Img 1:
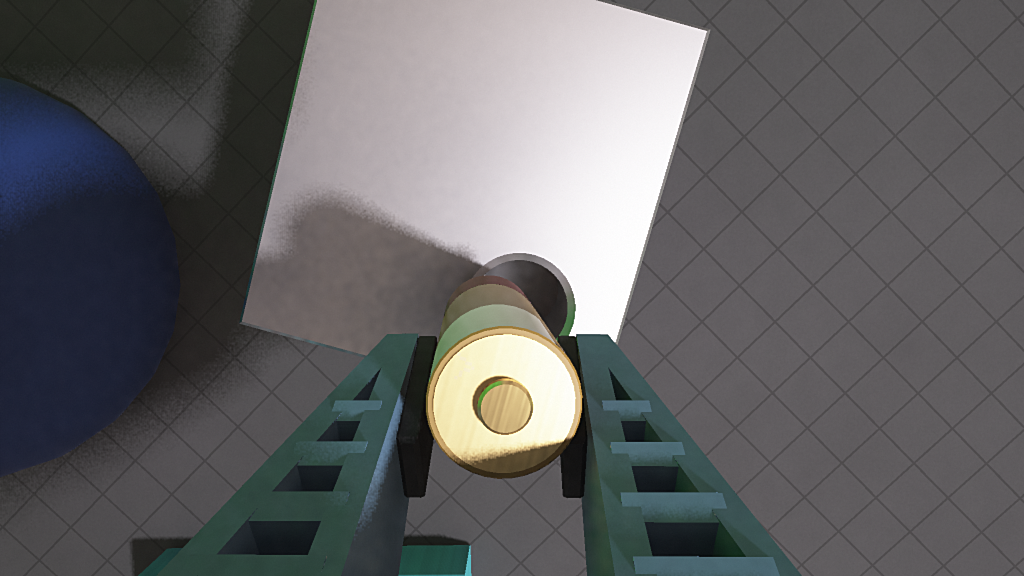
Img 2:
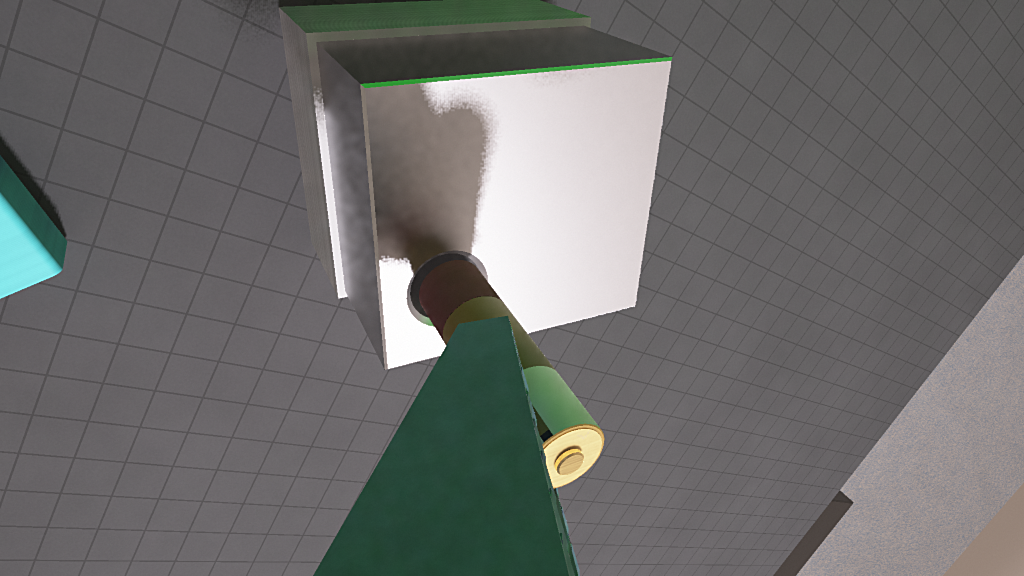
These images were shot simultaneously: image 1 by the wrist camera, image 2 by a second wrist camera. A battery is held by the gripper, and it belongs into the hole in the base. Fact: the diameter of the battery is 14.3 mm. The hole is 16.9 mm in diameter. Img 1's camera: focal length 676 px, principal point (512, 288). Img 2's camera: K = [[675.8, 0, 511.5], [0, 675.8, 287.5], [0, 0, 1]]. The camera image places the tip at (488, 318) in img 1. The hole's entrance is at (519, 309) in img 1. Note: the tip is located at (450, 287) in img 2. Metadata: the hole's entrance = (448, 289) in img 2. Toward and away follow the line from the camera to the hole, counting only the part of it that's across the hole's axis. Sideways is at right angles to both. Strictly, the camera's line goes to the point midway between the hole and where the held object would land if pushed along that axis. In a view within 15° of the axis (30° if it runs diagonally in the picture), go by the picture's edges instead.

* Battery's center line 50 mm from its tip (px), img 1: (504, 404)
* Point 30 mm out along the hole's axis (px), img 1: (517, 339)
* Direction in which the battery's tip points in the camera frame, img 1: [-0.07, -0.11, 0.99]
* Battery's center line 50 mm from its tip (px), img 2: (567, 459)
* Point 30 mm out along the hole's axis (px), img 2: (504, 365)
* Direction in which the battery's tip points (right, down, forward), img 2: [-0.44, -0.55, 0.71]
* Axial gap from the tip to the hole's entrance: 6.6 mm
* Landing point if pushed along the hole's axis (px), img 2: (439, 273)
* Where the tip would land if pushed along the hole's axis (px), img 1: (490, 312)
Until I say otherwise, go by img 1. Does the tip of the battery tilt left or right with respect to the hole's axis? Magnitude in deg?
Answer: Left, 5°
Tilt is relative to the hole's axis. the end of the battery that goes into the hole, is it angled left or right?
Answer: left
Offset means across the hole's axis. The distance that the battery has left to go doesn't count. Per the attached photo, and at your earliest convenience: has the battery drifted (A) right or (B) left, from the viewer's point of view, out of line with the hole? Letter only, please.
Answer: B
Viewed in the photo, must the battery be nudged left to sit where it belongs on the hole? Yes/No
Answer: No
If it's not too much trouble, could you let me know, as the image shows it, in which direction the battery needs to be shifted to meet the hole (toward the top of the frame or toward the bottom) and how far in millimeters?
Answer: Toward the top of the frame, 0.6 mm
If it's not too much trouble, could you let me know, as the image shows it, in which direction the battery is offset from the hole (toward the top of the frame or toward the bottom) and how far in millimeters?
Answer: Toward the bottom of the frame, 0.6 mm
